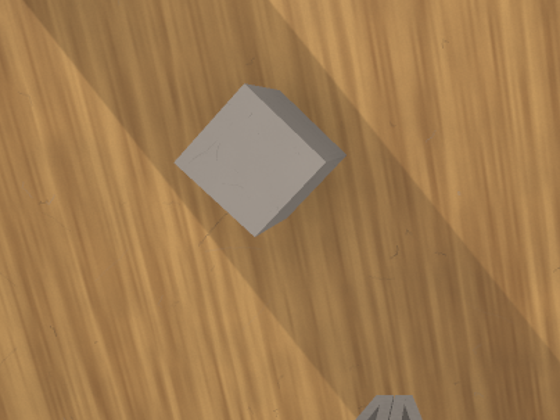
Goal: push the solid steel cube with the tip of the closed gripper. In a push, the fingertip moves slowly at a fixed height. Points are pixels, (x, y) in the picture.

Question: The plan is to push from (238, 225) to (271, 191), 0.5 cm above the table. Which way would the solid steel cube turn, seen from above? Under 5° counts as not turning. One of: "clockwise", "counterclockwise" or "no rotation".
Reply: counterclockwise
